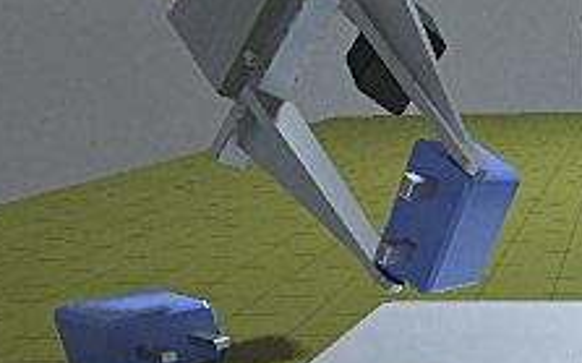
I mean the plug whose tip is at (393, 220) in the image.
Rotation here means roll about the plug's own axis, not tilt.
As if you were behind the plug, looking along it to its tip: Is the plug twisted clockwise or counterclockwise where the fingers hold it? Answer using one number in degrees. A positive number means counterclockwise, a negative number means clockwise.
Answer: -15
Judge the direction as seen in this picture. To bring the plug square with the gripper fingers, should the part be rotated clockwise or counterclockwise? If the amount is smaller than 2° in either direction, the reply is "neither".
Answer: clockwise
